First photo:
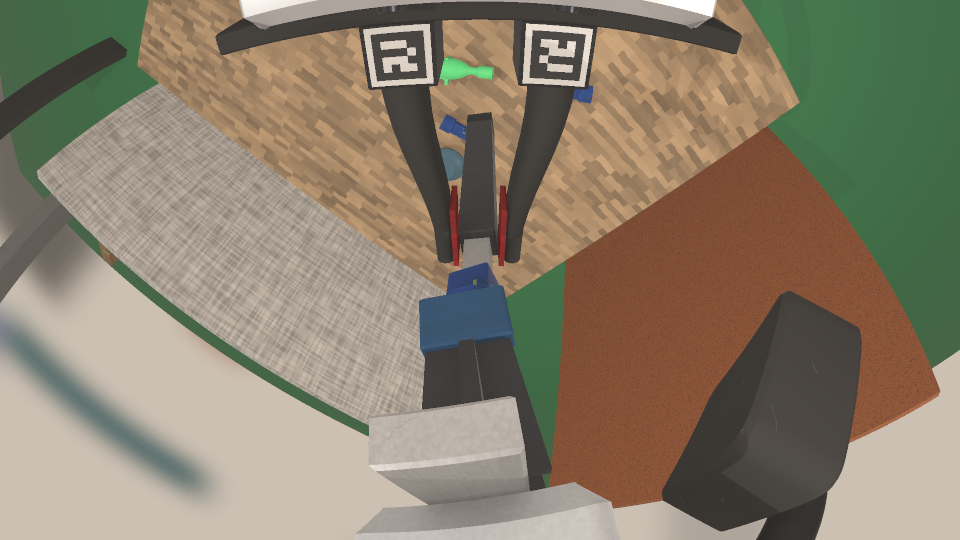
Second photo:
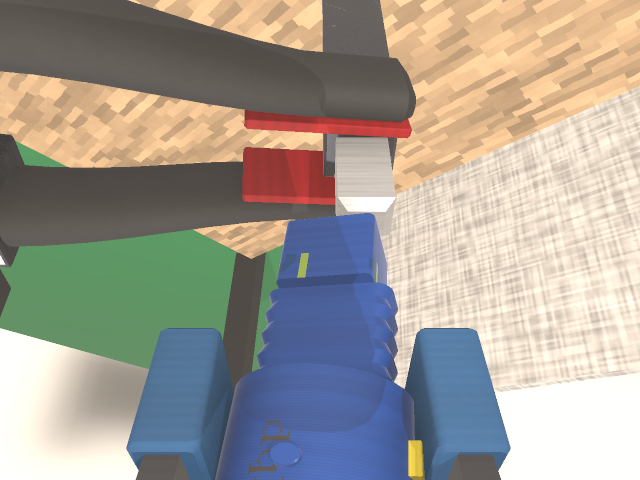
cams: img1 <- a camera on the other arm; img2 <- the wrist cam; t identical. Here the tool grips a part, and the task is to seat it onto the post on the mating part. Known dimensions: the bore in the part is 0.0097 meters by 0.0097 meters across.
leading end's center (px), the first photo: [475, 282]
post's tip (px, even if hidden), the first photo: [477, 281]
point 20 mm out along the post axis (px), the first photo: [476, 331]
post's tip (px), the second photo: [365, 224]
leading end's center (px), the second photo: [339, 244]
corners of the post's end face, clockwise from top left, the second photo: [347, 211], [385, 211], [382, 236], [346, 236]
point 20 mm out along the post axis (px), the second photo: [374, 335]
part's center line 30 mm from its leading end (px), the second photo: [318, 444]
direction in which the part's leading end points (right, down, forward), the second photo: [0.10, -0.76, 0.64]
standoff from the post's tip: 4 mm
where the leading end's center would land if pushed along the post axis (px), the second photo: [338, 224]
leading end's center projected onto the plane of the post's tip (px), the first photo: [475, 272]
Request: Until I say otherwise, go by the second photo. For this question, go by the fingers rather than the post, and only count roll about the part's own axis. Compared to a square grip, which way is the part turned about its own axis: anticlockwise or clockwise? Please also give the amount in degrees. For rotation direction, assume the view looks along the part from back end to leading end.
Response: anticlockwise, 15 deg
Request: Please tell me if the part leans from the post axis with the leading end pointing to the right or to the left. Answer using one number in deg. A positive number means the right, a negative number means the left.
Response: 6
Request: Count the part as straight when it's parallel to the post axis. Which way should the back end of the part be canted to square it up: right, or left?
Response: It should be canted right.
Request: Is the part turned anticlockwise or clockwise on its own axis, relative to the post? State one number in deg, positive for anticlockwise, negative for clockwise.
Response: 15
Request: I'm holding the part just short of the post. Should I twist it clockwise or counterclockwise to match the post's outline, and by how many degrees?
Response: Clockwise, 15 degrees.
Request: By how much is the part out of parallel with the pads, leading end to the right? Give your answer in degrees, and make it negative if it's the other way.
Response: 6
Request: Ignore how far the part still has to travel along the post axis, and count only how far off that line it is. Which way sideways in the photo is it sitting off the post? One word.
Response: left
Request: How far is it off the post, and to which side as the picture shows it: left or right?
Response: 4 mm to the left
